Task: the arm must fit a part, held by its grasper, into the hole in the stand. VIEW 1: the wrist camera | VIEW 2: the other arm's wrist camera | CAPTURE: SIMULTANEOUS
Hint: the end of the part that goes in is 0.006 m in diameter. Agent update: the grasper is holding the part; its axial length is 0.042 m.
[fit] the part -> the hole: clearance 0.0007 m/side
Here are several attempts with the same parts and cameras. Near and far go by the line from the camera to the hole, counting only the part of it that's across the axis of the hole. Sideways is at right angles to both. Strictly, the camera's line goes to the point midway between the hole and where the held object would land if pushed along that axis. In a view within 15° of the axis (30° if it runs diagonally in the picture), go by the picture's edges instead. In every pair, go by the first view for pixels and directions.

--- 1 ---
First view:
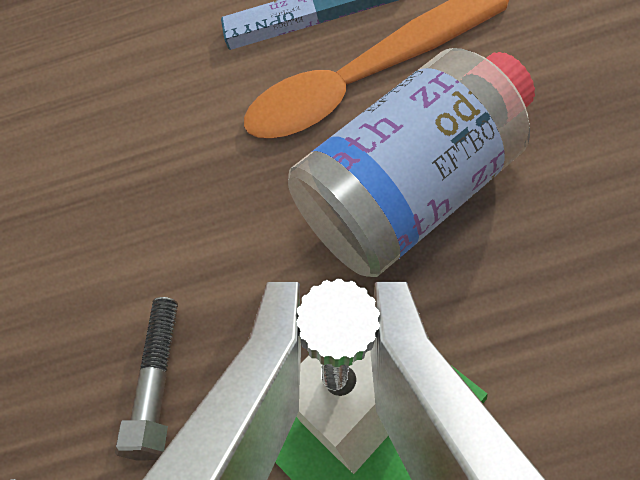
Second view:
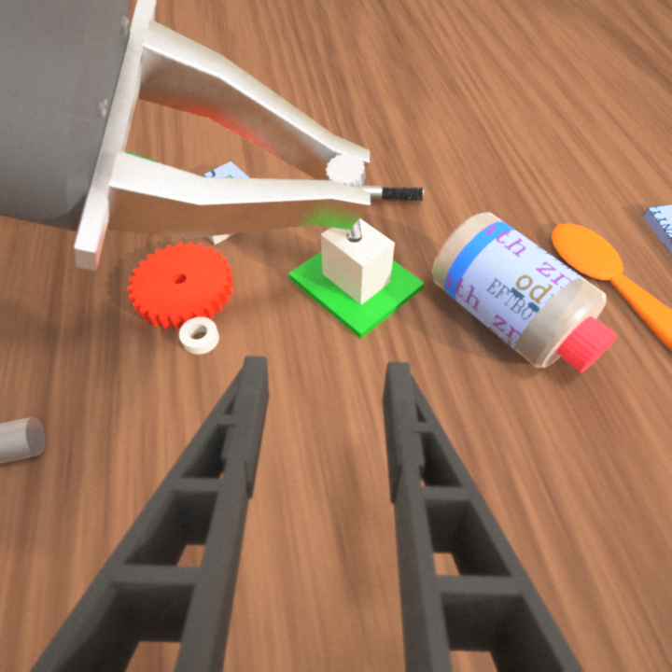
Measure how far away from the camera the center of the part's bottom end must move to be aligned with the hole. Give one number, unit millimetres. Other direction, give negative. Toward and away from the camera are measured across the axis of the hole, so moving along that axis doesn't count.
-0.9

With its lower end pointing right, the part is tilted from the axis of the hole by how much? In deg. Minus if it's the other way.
-7

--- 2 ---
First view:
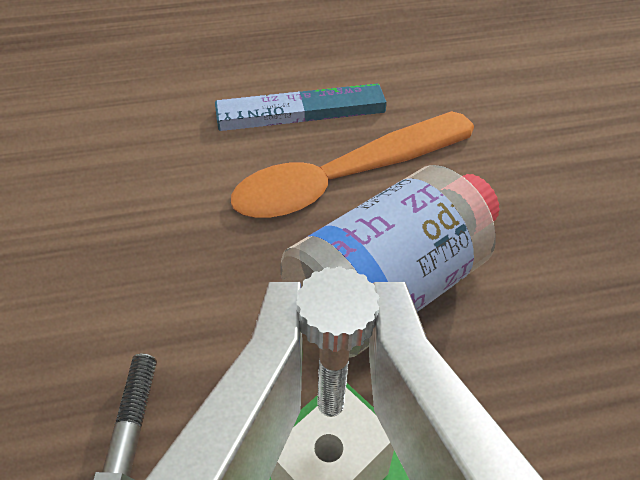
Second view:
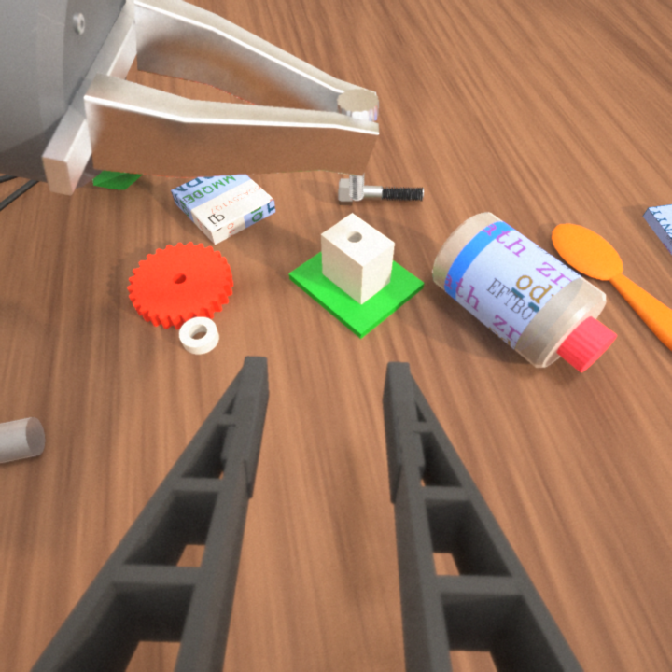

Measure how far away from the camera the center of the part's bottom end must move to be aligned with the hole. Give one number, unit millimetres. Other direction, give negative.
-0.5

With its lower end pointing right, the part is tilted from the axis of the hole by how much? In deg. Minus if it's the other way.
-1

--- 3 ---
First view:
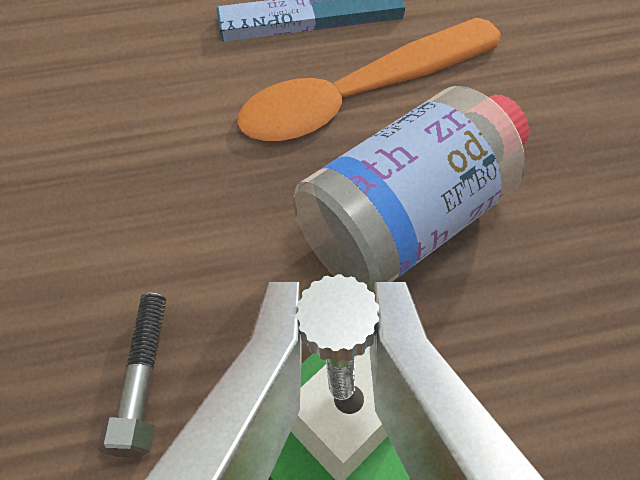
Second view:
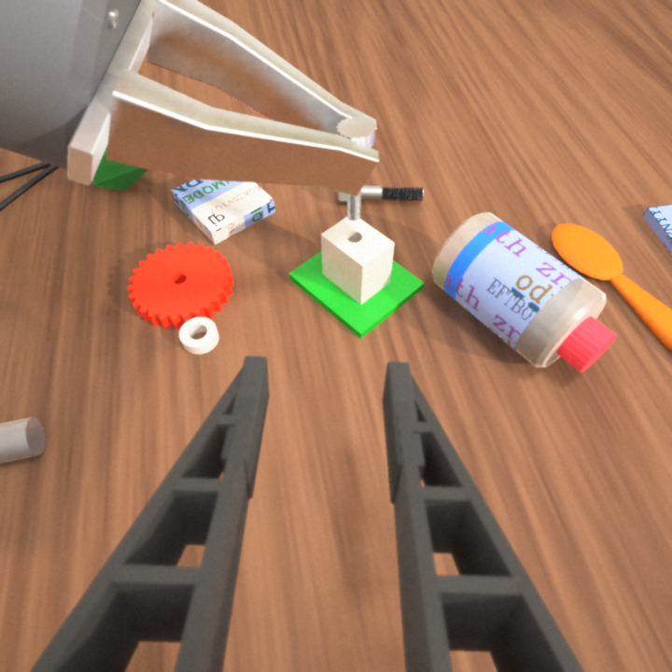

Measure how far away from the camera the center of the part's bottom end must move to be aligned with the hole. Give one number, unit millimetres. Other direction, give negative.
0.6

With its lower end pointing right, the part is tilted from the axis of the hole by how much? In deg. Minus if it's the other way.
3

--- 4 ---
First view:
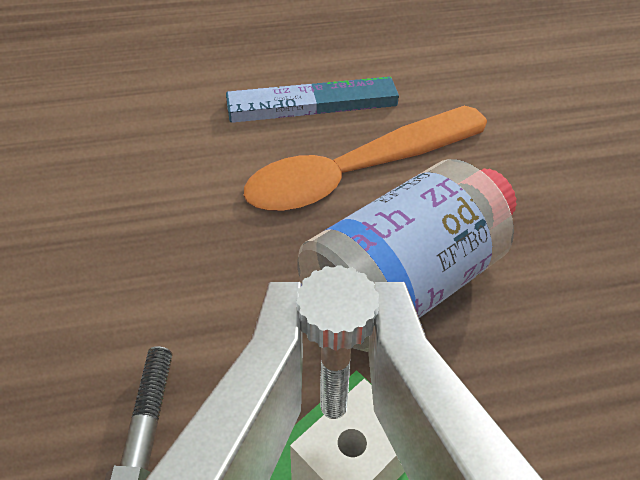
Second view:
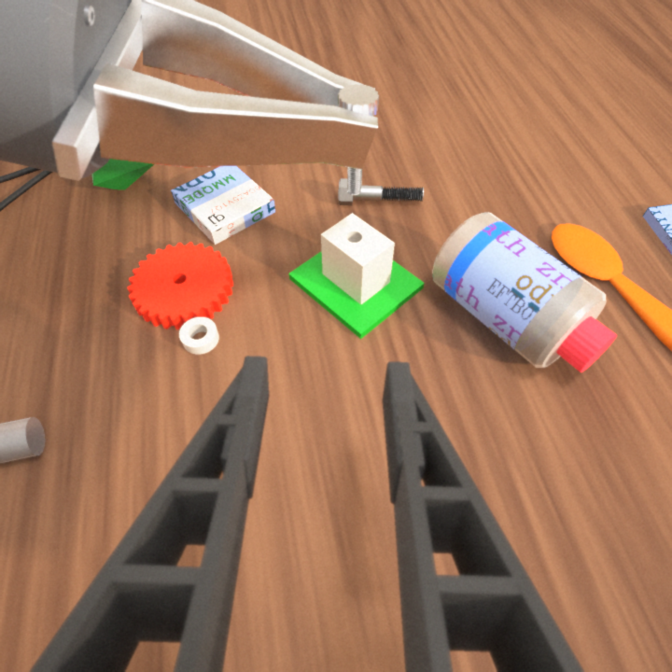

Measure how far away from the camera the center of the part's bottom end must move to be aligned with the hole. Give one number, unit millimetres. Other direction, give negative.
1.2

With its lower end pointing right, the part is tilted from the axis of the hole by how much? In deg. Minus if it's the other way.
1
